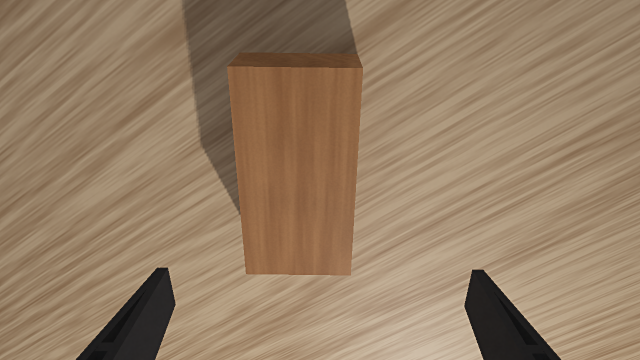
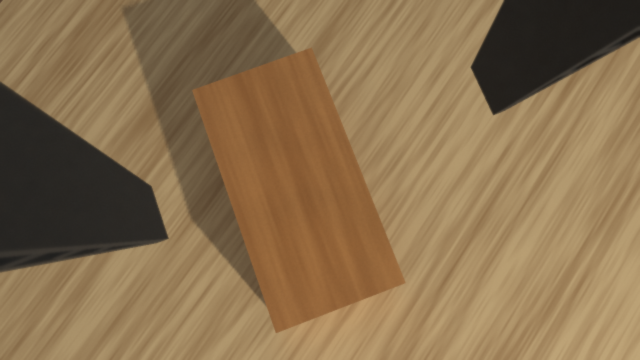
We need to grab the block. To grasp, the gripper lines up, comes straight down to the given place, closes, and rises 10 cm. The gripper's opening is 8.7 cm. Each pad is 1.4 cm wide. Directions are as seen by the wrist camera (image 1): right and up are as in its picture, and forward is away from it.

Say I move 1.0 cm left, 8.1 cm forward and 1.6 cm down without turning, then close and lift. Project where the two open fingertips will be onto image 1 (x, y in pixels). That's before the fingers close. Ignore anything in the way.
(211, 275) and (389, 276)

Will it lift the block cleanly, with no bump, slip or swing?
No
